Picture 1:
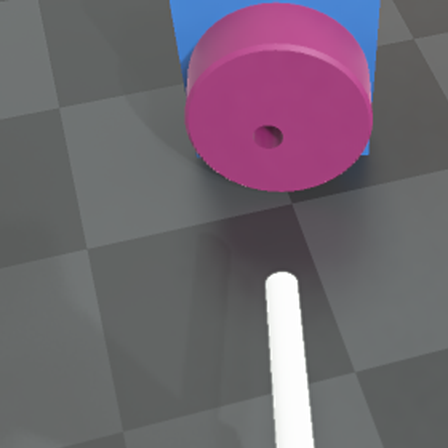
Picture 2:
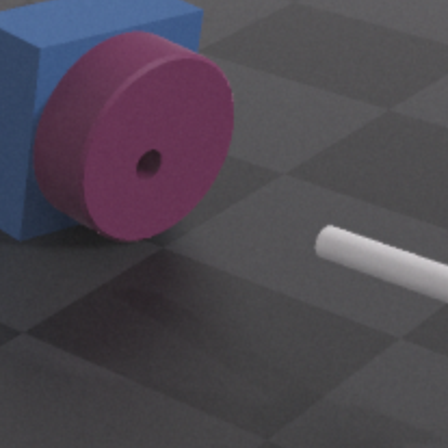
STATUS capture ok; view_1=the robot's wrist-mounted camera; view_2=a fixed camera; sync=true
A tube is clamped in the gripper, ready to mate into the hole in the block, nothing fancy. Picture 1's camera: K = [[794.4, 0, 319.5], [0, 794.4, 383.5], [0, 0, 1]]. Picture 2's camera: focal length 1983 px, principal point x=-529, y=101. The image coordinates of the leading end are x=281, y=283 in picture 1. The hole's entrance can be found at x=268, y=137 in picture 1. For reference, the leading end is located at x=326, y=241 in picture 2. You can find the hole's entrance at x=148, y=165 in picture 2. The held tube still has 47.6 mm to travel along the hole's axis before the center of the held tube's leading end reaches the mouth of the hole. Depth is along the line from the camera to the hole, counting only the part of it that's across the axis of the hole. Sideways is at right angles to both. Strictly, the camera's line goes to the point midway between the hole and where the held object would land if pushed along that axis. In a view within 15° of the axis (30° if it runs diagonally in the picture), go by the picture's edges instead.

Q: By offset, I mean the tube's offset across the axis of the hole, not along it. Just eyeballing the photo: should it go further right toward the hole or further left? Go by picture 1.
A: It should go further left.
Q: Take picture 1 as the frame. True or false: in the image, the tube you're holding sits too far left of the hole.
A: False
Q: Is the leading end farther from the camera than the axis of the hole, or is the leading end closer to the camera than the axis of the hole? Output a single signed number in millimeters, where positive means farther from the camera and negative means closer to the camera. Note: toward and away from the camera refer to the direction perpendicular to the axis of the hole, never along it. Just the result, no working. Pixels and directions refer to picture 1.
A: -2
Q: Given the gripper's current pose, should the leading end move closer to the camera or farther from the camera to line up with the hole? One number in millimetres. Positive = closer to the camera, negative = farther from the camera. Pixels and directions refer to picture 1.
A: -2
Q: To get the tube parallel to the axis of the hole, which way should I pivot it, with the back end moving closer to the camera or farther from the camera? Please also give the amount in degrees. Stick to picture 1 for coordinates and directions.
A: 6.6° farther
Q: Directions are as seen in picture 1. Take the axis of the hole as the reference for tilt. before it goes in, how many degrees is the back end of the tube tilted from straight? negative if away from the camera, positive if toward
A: +6.6°
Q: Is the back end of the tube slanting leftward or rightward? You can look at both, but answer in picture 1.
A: It slants rightward.
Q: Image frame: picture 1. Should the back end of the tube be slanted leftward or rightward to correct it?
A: It should be slanted leftward.
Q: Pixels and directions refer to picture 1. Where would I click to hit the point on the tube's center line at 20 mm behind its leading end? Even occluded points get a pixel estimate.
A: x=287, y=354
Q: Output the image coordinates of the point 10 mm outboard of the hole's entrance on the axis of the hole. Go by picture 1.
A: x=267, y=165
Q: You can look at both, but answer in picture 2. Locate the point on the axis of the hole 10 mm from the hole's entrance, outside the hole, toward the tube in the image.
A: x=181, y=182
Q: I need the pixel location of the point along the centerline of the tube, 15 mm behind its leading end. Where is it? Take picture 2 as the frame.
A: x=389, y=264
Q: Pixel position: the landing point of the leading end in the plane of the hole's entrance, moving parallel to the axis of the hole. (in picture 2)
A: x=160, y=155
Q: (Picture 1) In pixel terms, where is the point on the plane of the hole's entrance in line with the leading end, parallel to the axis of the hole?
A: x=281, y=131
